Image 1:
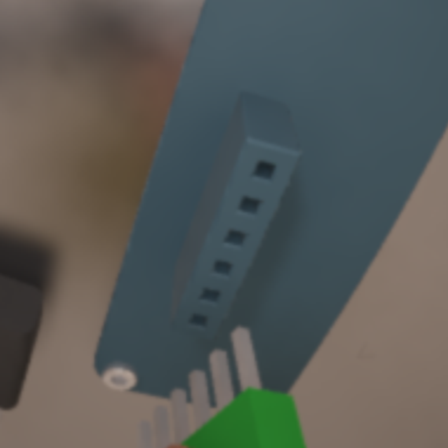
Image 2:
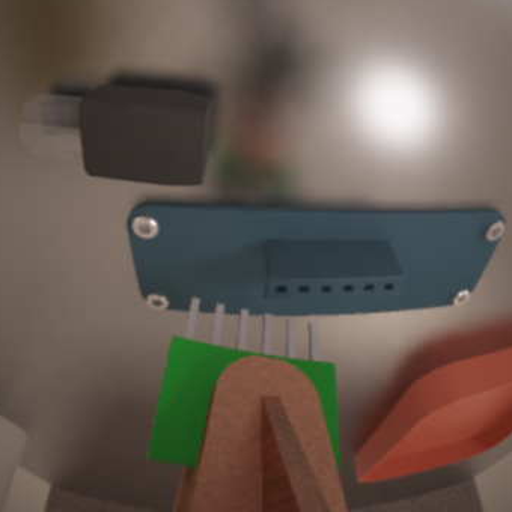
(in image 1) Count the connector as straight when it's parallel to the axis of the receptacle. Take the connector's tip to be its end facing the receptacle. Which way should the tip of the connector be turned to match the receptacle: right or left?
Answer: Right

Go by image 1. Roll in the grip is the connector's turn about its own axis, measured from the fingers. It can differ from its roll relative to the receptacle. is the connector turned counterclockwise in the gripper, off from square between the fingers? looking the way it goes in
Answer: yes

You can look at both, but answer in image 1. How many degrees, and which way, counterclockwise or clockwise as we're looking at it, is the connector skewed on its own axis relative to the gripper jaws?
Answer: 2 degrees counterclockwise

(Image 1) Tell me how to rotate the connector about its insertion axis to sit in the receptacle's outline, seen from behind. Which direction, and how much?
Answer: Counterclockwise, 14 degrees

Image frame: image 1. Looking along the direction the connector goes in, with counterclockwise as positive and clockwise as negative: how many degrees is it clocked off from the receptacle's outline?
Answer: -14°

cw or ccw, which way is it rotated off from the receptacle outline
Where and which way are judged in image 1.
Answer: cw

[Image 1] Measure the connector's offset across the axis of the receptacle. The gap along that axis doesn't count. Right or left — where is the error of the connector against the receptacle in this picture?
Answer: Left

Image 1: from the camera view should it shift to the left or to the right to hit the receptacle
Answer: to the right

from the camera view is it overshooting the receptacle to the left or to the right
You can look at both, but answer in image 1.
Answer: to the left

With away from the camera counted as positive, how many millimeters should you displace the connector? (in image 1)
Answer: -17.4 mm

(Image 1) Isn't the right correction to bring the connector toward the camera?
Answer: Yes

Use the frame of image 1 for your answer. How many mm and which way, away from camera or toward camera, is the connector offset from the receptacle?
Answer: 17.4 mm away from the camera.

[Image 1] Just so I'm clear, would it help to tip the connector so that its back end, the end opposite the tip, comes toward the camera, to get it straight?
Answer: Yes
